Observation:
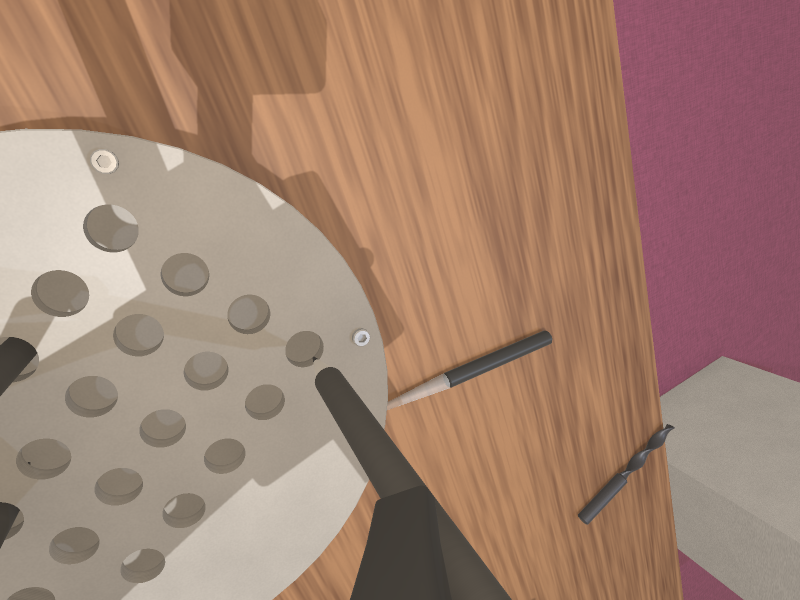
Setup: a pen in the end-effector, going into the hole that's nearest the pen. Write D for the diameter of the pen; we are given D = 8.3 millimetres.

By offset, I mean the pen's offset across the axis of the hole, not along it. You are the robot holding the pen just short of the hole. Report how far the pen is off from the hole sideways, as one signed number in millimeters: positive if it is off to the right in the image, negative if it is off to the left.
+0.8 mm
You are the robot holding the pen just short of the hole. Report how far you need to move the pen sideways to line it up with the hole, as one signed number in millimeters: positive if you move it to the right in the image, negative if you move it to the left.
-0.8 mm
